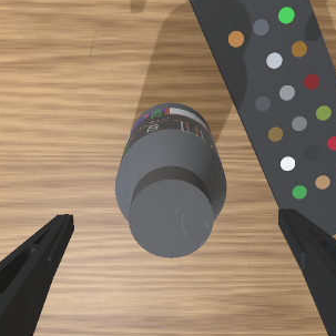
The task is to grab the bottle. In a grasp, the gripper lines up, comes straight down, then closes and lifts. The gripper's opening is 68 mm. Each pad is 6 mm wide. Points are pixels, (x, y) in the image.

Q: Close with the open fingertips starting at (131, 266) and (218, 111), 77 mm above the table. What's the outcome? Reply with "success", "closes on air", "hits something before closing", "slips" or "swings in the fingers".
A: success
